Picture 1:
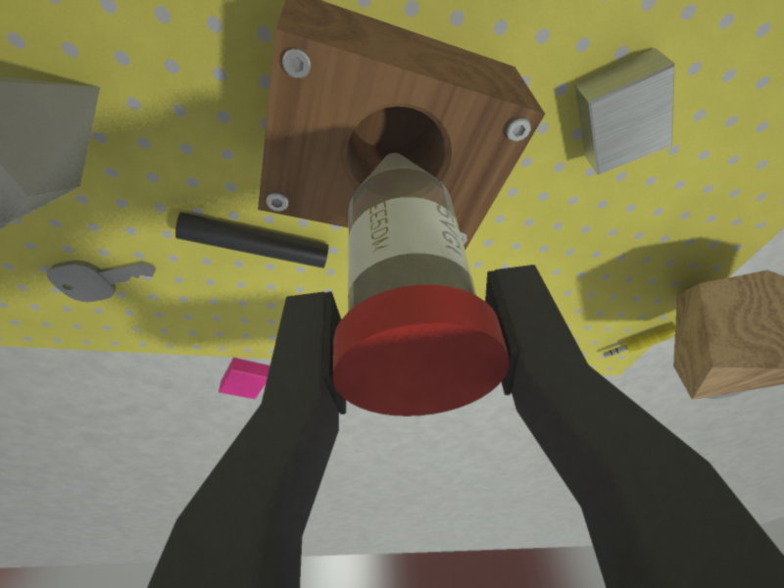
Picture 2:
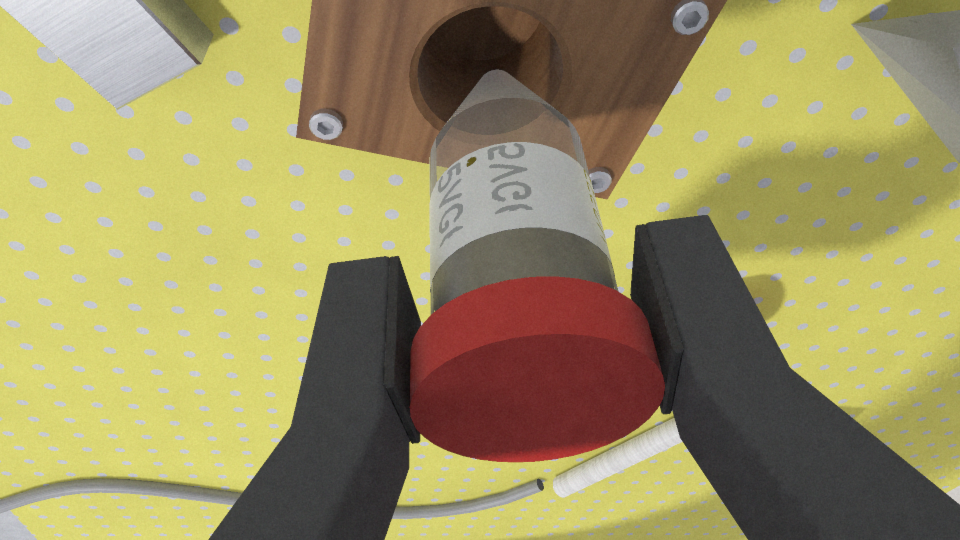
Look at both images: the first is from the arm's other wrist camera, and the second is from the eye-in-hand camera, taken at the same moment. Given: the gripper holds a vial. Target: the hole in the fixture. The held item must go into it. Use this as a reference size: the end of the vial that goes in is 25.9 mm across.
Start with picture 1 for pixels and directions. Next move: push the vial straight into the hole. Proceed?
Yes. It's lined up and straight, so push it straight in.
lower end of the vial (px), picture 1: (394, 163)
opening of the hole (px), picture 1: (396, 158)
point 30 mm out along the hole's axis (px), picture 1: (405, 225)
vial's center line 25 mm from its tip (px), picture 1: (401, 218)
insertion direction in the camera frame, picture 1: [-0.07, -0.75, 0.65]
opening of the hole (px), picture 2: (491, 80)
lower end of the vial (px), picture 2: (496, 84)
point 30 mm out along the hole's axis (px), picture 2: (503, 183)
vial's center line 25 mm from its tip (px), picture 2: (507, 169)
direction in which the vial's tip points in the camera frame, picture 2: [-0.07, -0.75, 0.65]
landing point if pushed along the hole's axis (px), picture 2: (495, 78)
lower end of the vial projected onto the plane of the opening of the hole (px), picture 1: (393, 159)
